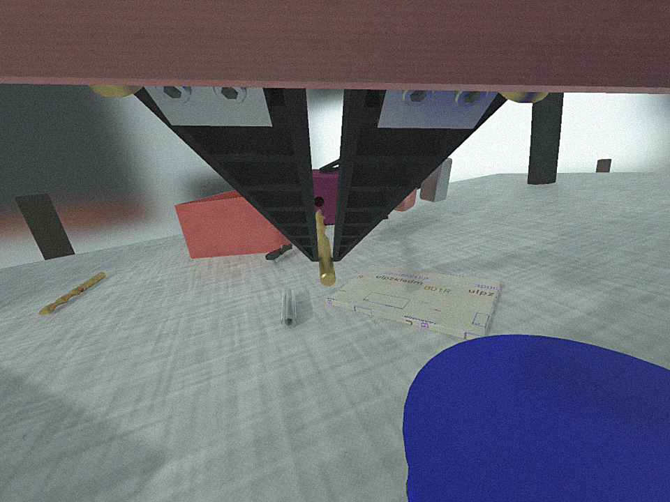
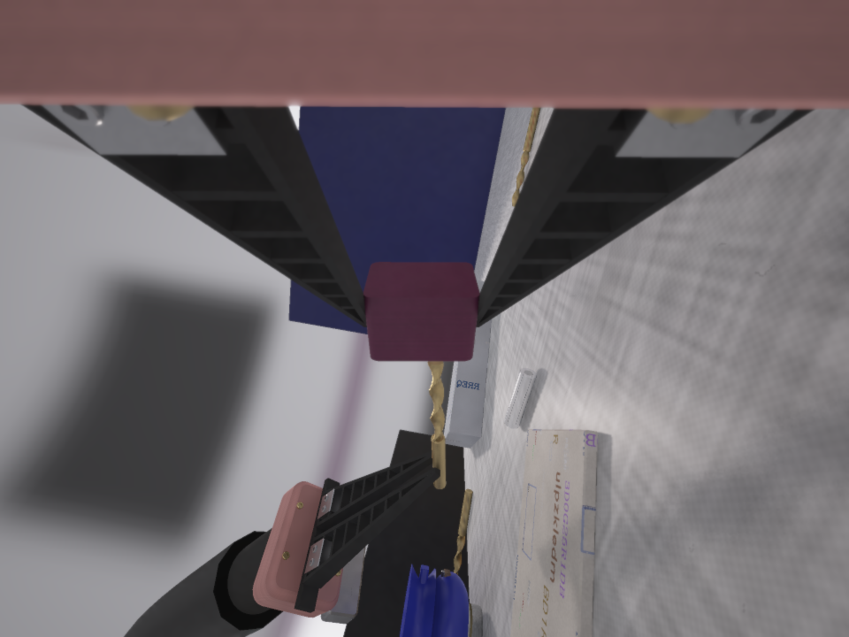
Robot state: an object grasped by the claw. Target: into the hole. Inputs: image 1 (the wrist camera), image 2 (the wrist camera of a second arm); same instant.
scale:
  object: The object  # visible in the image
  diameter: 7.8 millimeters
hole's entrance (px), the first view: (319, 201)
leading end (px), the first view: (319, 213)
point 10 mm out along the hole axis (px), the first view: (318, 204)
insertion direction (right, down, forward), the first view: [-0.03, -0.41, 0.91]
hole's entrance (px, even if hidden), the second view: (423, 334)
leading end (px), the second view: (435, 362)
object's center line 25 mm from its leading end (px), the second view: (436, 400)
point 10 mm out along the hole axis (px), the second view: (423, 351)
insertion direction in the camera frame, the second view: [0.01, -0.82, -0.57]
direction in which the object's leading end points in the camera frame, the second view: [-0.04, -0.85, -0.52]
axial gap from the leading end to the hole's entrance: 16.2 mm
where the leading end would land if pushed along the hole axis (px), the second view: (436, 335)
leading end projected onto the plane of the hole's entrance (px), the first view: (320, 208)

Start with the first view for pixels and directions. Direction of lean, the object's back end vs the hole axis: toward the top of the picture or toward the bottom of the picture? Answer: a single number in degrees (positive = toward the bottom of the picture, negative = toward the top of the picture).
2.9

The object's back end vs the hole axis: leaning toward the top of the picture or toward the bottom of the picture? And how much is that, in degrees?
2.9° down

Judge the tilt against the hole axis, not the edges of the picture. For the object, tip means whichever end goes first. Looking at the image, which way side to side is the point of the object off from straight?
Left

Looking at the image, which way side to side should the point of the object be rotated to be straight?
Right

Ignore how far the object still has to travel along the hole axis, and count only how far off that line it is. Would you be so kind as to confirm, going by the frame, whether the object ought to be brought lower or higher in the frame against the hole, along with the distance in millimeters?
Higher, 5.7 mm

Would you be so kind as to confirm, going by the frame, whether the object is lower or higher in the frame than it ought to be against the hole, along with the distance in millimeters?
Lower, 5.7 mm

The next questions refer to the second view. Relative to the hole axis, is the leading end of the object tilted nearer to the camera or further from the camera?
further

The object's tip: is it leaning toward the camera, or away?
away
